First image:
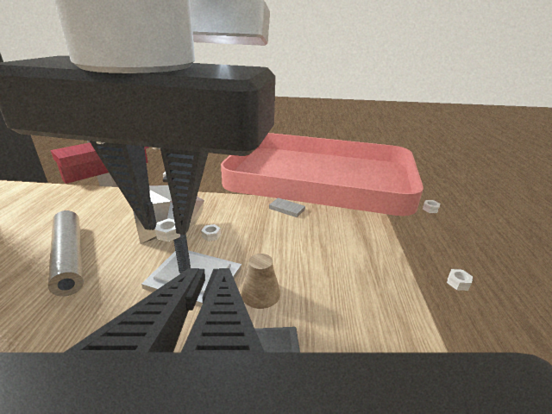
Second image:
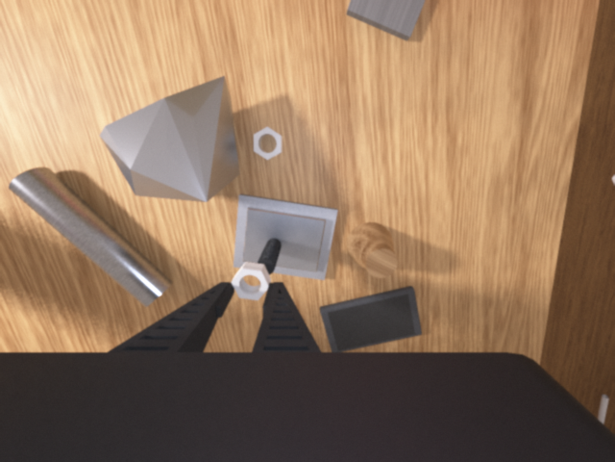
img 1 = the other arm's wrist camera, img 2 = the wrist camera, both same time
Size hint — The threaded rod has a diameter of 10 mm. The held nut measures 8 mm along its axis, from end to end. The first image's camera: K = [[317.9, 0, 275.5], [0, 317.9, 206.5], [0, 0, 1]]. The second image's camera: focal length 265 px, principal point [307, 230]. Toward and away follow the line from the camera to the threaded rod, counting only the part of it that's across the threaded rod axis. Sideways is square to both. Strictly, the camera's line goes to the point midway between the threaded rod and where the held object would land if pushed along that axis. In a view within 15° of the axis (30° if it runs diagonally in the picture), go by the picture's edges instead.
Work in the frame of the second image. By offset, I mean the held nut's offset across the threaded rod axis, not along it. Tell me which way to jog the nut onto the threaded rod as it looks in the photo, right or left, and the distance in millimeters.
Right, 3.7 millimeters
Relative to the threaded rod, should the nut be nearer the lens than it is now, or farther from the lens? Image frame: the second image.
Nearer
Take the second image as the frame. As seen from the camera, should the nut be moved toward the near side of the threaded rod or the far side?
near
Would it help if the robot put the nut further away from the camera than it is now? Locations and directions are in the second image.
No
